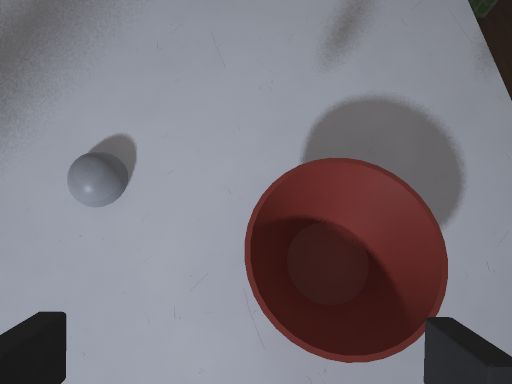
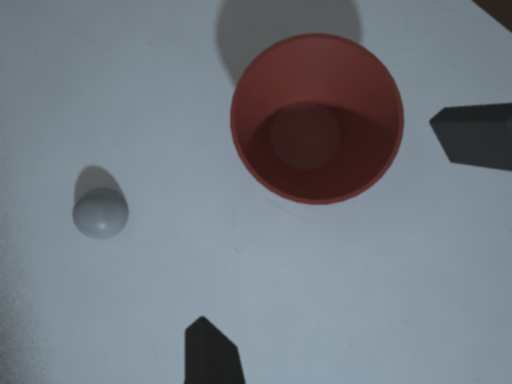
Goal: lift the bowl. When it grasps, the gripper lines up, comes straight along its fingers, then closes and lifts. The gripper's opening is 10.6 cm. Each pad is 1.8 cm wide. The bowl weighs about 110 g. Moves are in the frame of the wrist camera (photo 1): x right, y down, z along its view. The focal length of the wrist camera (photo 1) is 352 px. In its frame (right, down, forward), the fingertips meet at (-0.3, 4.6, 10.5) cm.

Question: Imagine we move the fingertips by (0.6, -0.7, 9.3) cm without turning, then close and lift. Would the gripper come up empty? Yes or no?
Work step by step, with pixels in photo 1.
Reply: Open fingertips: (167, 259) and (356, 263)
Their height above the table: 6.3 cm
Way in: clear.
Between the pads: nothing. They close 0.6 cm short of it.
Answer: Yes

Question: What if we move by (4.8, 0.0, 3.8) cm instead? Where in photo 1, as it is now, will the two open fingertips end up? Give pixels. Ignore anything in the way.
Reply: (237, 304) and (496, 308)

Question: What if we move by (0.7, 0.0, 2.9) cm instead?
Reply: (125, 312) and (404, 316)

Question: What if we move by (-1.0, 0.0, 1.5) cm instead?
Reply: (59, 326) and (372, 330)

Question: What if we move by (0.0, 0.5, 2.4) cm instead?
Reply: (102, 331) and (393, 335)

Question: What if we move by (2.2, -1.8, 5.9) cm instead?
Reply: (184, 250) and (411, 254)

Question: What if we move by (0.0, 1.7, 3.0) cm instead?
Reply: (109, 356) and (386, 359)
